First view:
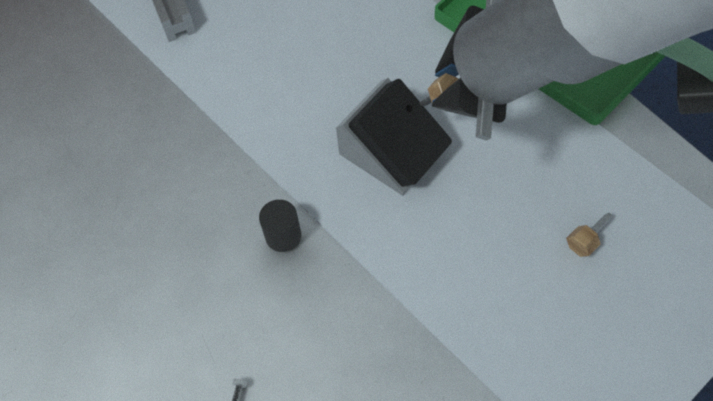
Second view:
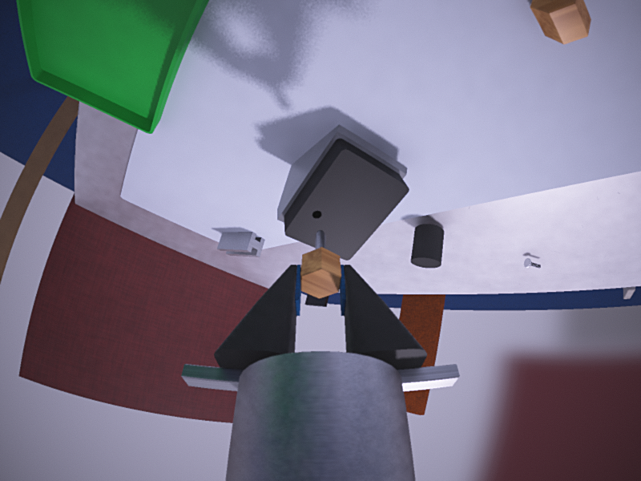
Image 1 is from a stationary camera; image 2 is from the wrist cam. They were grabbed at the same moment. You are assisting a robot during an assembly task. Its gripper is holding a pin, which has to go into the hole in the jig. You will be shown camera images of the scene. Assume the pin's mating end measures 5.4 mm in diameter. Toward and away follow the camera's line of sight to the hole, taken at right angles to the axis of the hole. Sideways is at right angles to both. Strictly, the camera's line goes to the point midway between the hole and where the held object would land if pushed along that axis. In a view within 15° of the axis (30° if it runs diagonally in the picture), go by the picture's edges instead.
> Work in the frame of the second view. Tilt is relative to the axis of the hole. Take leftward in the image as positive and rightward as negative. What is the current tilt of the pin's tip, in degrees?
-7°
